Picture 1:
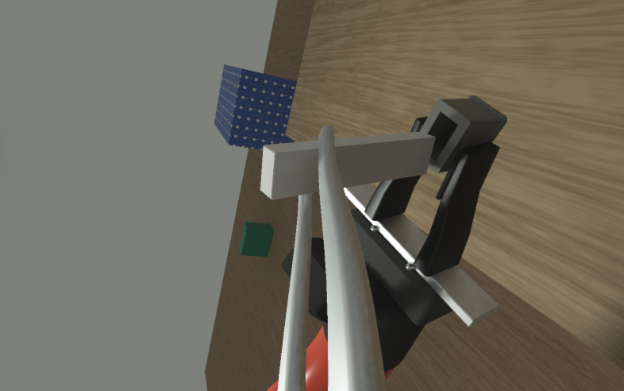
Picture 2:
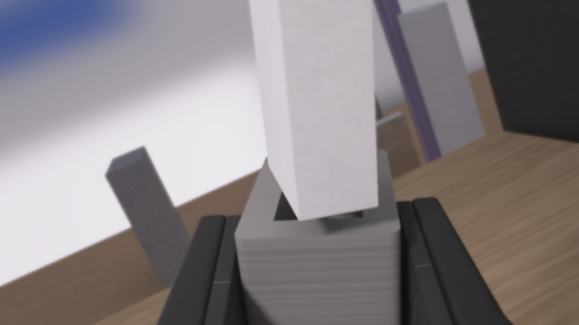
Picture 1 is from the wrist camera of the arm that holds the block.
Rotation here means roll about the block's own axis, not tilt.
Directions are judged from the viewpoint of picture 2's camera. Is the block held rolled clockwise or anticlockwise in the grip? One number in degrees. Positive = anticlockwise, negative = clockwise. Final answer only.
+19
